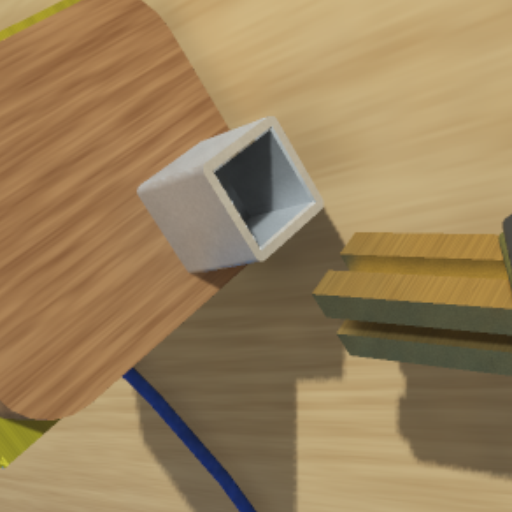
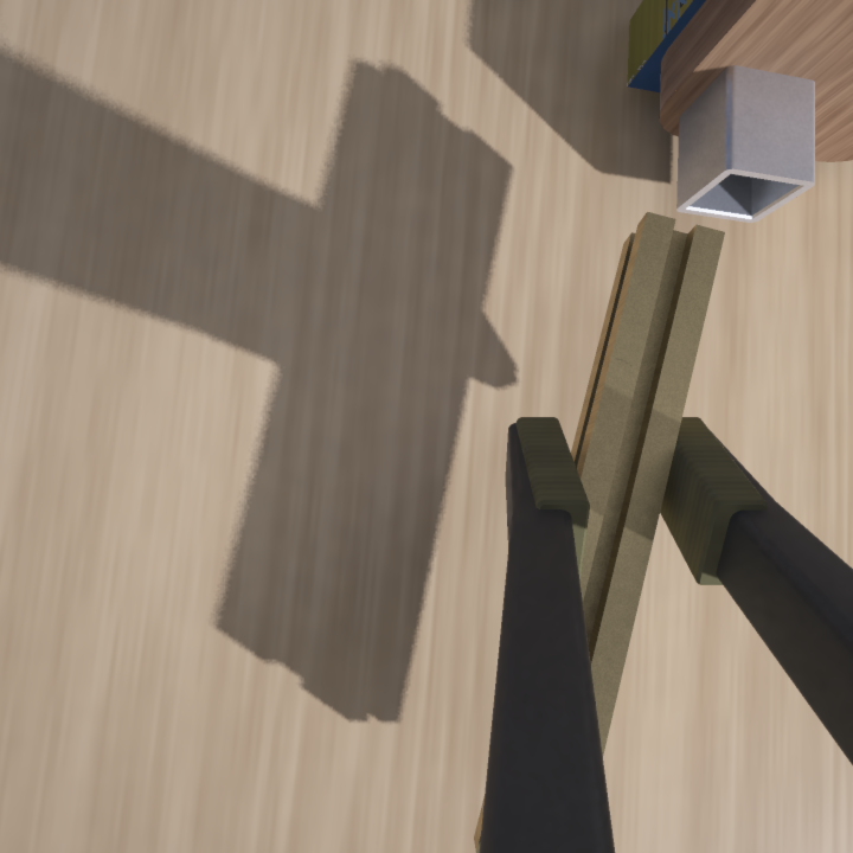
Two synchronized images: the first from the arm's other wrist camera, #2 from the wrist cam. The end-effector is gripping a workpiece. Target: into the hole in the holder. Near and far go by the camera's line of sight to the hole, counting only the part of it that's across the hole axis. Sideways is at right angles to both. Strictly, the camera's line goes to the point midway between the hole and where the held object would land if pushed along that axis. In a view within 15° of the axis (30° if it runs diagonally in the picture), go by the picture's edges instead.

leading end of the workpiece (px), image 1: (352, 293)
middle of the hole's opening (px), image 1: (266, 187)
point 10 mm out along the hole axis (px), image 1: (301, 177)
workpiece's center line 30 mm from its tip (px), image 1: (505, 304)
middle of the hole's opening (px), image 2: (742, 198)
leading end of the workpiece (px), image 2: (671, 238)
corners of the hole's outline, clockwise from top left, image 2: (688, 208), (731, 175), (800, 186), (751, 218)
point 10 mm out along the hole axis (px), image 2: (741, 242)
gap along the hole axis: 14.8 mm
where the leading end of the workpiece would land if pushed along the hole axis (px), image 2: (673, 167)
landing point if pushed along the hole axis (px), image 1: (298, 300)
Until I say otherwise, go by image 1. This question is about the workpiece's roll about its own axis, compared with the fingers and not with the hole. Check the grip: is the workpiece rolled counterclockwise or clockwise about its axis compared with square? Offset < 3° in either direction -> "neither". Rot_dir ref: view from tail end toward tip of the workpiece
neither
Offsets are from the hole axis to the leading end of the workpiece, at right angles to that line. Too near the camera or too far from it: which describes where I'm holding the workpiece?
Too far from it.
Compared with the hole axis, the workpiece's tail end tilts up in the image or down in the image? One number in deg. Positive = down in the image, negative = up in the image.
+10
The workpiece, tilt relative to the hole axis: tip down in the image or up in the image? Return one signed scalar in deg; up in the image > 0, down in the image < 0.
+10
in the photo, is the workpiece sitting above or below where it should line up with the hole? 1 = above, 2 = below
2
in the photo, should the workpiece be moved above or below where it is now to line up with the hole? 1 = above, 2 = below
1
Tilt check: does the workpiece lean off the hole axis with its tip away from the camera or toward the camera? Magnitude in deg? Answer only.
toward, 6°
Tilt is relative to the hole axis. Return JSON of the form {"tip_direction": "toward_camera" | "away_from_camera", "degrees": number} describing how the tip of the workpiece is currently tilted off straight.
{"tip_direction": "toward_camera", "degrees": 6}
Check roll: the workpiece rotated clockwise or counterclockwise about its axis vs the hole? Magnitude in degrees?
counterclockwise, 10°
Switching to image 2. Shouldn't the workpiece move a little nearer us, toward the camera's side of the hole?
No
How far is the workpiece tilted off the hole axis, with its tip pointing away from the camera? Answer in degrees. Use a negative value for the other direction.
+5
